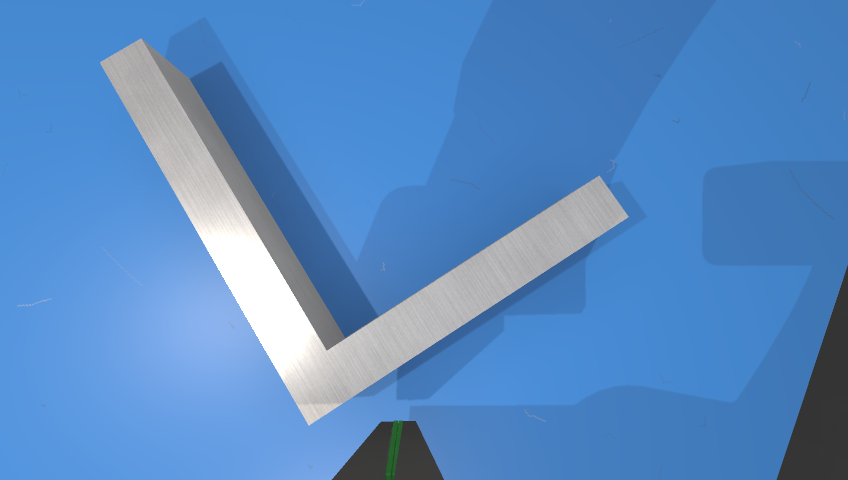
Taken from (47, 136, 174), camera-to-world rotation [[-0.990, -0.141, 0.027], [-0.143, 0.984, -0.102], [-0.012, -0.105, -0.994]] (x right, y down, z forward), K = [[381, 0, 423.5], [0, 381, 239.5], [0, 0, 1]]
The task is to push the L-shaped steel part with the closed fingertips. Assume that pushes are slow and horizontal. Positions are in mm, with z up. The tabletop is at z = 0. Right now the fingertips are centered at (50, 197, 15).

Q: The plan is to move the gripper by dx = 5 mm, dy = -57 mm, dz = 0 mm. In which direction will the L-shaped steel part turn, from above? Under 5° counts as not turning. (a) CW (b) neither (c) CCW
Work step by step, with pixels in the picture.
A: The push goes from (398, 431) to (406, 285).
In the picture, it goes mostly up.
The center of mass is at (338, 250).
The push's line passes right of the center of mass.
Pushing up, right of the center of mass, turns it counterclockwise.
Answer: c
